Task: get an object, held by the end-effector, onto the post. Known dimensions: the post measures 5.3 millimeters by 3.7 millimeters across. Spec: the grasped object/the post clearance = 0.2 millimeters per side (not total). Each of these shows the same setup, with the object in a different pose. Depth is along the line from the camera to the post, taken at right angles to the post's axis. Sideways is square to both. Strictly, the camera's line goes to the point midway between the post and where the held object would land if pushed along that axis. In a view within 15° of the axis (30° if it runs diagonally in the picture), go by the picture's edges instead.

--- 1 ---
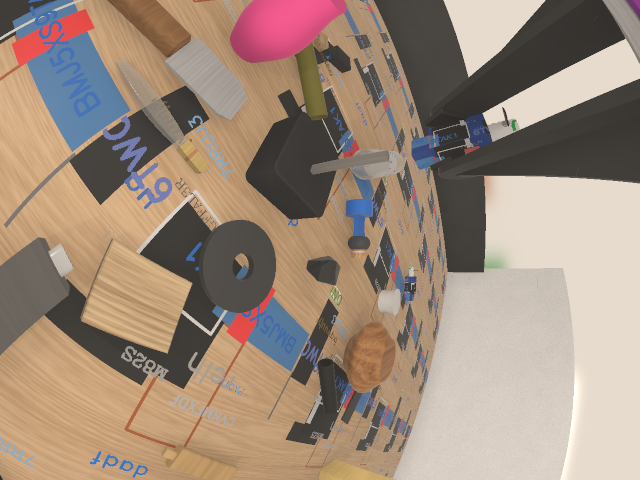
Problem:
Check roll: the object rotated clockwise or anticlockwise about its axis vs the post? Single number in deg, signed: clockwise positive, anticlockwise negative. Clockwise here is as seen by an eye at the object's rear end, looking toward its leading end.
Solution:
3.4
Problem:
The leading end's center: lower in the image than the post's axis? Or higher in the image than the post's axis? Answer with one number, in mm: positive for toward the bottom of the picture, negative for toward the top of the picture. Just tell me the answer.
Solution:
2
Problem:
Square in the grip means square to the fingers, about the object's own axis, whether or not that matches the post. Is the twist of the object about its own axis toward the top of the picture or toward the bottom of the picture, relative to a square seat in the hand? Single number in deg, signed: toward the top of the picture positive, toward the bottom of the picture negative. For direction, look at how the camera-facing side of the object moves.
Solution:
31.7
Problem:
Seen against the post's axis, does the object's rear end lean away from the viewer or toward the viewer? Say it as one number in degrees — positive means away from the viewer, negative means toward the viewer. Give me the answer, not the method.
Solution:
-3.3

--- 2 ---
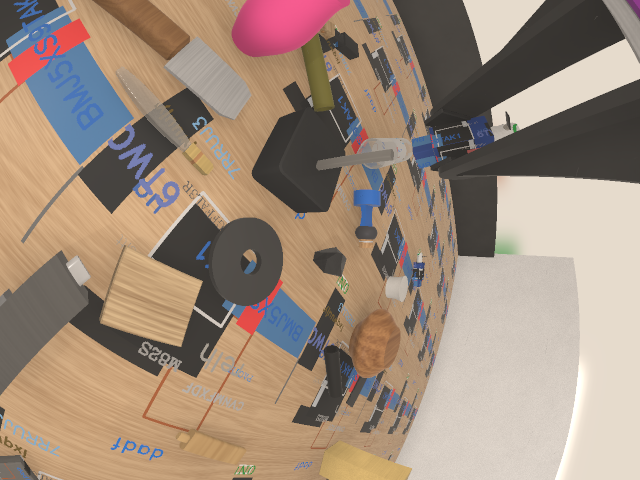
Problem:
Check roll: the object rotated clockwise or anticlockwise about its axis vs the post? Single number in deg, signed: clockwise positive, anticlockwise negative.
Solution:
5.9
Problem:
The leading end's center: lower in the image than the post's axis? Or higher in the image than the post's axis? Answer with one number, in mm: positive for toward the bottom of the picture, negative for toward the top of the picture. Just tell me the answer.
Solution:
1
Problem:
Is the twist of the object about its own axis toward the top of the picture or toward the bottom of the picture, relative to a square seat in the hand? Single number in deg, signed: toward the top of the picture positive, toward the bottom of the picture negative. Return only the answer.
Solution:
30.8
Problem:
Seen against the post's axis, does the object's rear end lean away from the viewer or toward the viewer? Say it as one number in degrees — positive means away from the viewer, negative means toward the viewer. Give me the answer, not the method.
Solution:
6.8
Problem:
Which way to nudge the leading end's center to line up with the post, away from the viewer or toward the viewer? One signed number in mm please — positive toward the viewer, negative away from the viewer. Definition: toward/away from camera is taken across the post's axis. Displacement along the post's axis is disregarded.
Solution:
-1

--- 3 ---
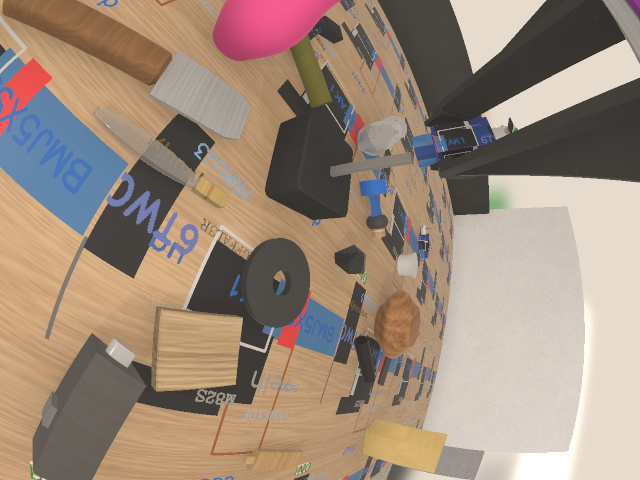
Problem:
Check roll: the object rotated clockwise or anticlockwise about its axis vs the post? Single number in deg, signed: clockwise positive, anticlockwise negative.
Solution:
2.6
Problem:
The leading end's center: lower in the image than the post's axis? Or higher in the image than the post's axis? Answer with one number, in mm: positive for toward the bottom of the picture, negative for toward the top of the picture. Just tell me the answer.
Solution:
-2
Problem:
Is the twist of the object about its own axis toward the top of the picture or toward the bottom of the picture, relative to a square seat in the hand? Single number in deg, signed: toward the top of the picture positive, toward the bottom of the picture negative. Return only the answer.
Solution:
17.7
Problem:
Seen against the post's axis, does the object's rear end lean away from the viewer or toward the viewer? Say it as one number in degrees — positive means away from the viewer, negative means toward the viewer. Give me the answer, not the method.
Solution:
10.4
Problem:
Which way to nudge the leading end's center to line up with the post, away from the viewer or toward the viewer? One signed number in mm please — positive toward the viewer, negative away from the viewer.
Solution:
-3

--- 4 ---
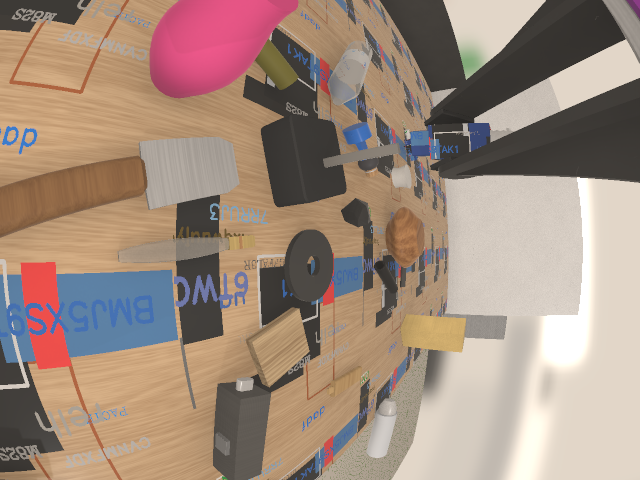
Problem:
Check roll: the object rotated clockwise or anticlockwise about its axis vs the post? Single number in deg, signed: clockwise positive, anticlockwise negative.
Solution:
1.3
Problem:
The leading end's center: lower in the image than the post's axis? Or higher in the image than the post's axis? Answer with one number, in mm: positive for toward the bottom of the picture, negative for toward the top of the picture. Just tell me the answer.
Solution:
-1
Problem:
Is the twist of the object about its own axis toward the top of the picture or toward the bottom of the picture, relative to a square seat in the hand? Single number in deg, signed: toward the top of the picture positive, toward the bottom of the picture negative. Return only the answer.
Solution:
-14.1
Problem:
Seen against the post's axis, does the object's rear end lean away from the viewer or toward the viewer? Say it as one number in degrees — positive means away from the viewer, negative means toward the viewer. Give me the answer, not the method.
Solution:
-7.5
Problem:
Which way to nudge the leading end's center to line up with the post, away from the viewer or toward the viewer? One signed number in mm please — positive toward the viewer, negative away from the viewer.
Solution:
-6

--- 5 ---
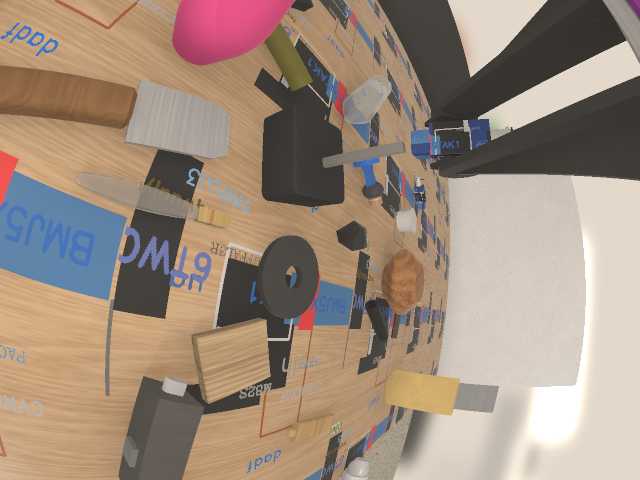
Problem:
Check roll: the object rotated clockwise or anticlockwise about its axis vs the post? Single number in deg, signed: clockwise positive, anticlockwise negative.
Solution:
0.0
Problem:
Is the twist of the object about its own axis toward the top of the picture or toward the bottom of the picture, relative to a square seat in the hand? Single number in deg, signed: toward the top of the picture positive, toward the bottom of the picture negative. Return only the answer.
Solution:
0.1
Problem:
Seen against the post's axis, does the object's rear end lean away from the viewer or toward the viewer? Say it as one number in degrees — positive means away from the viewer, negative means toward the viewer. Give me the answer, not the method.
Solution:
-4.8
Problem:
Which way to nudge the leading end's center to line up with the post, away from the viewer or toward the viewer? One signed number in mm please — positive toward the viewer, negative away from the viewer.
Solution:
2

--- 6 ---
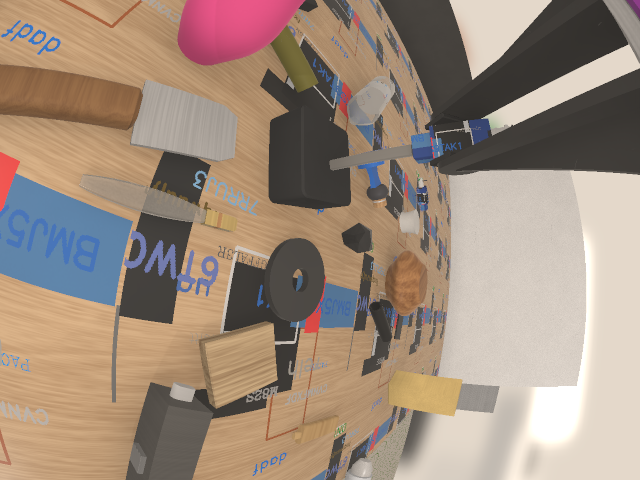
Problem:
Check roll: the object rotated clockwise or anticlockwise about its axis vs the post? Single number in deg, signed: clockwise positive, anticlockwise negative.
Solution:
0.0
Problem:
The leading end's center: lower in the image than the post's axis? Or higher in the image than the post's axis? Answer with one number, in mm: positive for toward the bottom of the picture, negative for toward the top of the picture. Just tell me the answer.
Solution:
0
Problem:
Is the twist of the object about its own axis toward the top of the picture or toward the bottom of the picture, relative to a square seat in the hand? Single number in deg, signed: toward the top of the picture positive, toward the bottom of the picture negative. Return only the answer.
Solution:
0.0
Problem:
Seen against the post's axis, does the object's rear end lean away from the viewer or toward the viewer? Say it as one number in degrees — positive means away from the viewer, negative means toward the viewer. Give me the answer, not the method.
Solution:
0.0
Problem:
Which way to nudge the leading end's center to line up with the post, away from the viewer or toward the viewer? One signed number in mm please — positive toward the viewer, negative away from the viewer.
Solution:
0

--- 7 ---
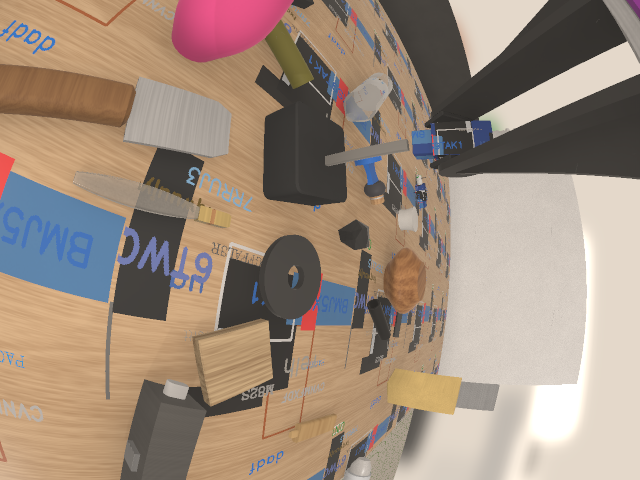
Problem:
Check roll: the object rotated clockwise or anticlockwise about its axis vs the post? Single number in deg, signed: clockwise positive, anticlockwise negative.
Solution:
0.4
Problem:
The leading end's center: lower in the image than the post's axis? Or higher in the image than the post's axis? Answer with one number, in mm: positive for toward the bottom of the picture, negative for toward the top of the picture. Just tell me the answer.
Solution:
1
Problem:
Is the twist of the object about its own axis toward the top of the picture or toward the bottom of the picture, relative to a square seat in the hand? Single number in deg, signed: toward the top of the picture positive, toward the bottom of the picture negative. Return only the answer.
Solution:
-0.1
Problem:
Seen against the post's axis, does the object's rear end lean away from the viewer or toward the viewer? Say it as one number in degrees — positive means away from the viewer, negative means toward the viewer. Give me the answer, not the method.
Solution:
1.7
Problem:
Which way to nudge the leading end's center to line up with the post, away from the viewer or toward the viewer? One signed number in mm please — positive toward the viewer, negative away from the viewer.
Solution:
2

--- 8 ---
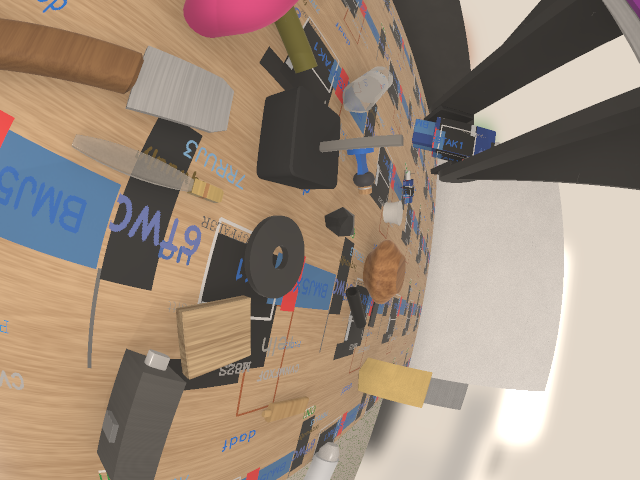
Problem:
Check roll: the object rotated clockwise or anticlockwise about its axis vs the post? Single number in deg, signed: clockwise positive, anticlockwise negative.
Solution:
0.0
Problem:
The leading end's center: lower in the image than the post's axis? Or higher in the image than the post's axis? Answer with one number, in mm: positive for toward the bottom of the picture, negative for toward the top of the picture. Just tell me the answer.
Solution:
-3
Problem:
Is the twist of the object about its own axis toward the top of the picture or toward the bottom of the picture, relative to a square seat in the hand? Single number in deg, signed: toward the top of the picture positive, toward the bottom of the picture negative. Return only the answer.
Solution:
-1.9
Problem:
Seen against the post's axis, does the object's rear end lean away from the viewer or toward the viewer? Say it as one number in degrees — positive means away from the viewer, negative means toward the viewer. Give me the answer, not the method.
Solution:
3.1
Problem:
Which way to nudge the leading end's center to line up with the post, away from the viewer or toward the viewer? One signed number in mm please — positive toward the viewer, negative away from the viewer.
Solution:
-2
